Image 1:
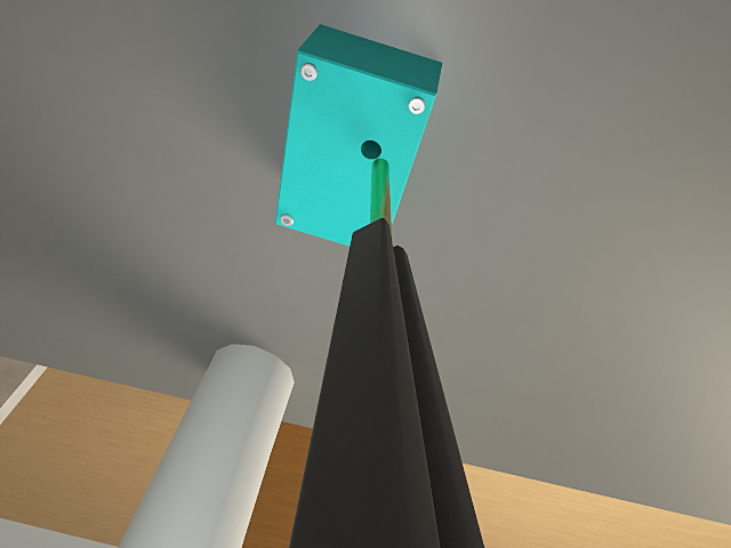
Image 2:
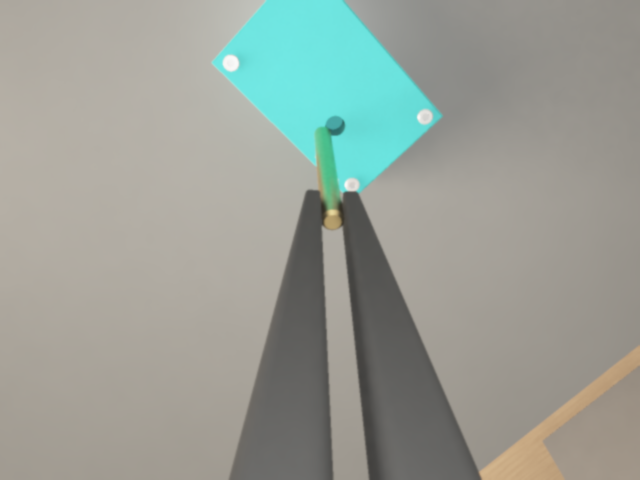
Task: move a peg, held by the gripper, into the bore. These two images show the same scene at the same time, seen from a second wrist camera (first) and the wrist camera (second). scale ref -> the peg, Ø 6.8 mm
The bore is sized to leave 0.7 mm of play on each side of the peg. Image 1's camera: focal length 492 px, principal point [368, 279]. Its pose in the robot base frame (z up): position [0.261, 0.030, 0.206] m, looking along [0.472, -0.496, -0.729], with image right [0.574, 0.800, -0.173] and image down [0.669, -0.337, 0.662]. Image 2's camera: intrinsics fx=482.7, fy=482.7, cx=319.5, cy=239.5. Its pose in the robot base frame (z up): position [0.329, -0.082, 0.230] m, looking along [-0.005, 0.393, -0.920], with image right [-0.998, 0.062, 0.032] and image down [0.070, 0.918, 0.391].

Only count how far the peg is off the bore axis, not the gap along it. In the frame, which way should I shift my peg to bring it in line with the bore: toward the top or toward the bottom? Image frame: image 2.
top
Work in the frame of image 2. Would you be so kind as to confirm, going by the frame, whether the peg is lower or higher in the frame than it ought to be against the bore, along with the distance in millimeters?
Lower, 2 mm
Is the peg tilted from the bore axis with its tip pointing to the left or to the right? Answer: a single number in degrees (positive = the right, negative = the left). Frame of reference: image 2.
0
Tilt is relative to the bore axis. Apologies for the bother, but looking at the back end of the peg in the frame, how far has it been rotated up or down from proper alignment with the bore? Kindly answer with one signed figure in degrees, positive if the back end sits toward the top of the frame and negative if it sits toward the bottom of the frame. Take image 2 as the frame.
-11°
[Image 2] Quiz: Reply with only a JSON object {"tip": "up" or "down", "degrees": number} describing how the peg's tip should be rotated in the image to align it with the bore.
{"tip": "down", "degrees": 11}
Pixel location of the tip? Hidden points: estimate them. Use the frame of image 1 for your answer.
[380, 165]
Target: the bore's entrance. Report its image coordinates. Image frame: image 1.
[371, 149]
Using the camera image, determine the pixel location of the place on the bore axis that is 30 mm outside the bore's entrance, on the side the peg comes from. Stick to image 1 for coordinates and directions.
[356, 190]
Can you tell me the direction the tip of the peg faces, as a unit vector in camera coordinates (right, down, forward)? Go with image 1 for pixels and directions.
[0.02, -0.59, 0.81]
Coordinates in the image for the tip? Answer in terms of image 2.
[322, 133]
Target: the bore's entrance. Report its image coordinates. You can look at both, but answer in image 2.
[335, 126]
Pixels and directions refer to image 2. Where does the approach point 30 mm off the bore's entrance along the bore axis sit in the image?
[340, 141]
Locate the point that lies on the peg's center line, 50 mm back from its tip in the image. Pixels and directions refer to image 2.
[329, 194]
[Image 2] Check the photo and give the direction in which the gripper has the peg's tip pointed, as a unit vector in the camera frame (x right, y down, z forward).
[-0.04, -0.56, 0.83]
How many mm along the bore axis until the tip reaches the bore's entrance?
5 mm
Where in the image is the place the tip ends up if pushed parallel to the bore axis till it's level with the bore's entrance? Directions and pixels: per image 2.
[321, 131]
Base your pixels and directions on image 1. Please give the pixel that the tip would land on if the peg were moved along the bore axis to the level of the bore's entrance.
[382, 159]
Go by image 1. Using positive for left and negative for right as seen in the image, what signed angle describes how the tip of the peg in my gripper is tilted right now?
7°
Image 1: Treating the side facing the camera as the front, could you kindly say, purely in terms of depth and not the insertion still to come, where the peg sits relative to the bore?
Behind it
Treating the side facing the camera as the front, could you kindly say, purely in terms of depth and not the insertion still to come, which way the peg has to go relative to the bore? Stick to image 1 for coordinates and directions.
Toward the front
